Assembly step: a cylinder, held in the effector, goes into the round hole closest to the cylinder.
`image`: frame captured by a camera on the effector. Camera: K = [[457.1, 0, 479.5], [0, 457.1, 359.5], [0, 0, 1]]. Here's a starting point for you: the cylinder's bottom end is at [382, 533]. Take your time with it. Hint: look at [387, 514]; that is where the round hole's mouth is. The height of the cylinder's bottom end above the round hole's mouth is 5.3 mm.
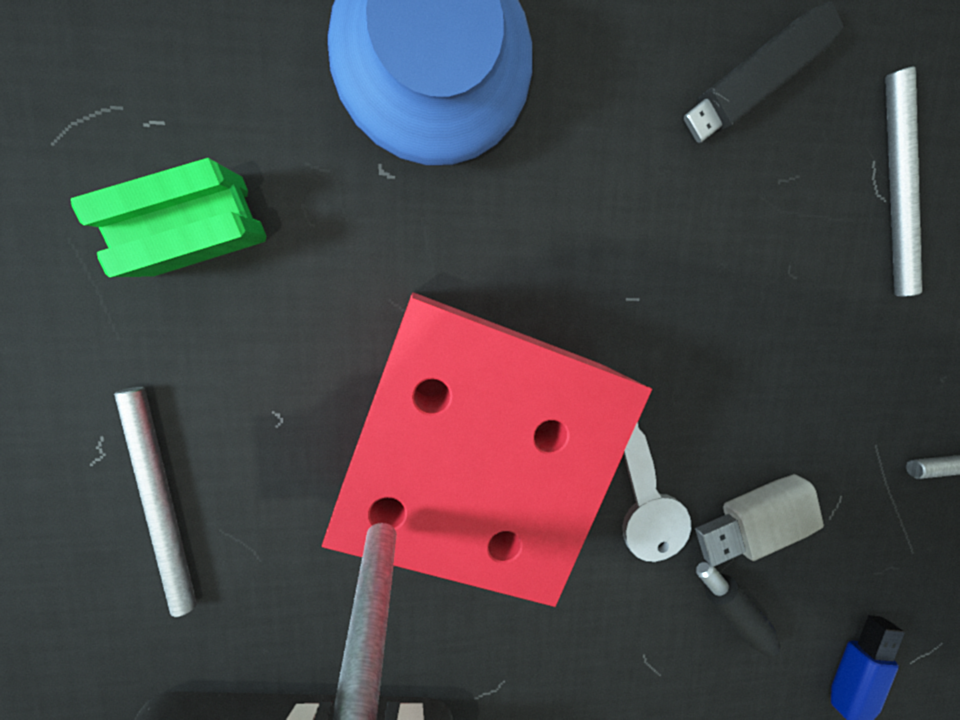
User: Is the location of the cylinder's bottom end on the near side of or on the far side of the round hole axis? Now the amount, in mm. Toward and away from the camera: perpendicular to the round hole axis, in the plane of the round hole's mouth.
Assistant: Far side, 1.4 mm

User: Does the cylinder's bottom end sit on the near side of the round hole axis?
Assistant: No

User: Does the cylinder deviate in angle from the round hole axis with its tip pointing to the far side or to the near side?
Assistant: Near side

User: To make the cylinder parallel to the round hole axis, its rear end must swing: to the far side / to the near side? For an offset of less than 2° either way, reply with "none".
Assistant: Near side

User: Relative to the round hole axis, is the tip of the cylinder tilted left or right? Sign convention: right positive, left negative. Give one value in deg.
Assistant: 1

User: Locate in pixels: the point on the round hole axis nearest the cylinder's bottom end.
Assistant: [386, 527]

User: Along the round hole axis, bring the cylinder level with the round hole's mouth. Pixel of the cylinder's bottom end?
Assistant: [383, 520]

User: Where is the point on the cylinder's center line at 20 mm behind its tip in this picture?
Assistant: [369, 620]

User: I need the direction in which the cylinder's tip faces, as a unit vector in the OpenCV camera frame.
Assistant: [-0.08, -0.40, 0.91]
